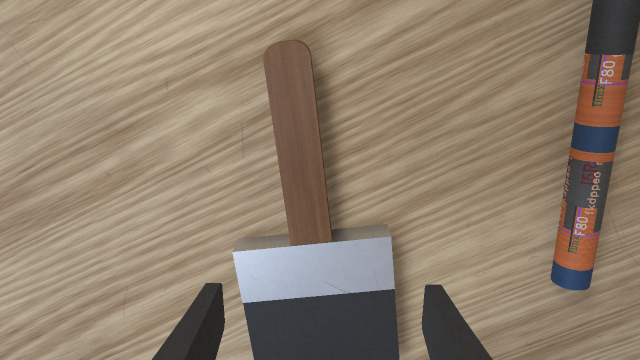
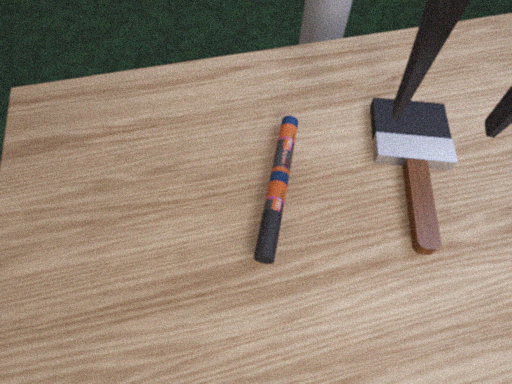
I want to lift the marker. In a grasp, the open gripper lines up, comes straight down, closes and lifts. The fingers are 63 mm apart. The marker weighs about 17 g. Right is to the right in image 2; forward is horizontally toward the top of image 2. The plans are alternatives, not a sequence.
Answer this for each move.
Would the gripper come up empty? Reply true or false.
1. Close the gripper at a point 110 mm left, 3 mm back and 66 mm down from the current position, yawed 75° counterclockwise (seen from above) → true
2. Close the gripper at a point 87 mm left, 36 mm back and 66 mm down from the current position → true
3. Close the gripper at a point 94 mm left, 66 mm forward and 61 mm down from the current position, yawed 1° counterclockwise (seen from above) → true
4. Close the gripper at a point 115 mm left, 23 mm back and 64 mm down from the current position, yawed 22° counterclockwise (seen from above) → false
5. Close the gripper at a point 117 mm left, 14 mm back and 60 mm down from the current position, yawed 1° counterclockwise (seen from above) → false
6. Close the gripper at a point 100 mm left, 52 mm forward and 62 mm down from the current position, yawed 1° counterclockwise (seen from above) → false
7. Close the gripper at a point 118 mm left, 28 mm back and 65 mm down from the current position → false
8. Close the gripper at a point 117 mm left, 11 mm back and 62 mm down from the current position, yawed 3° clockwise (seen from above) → false
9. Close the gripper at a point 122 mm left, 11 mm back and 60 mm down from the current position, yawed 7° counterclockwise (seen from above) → false
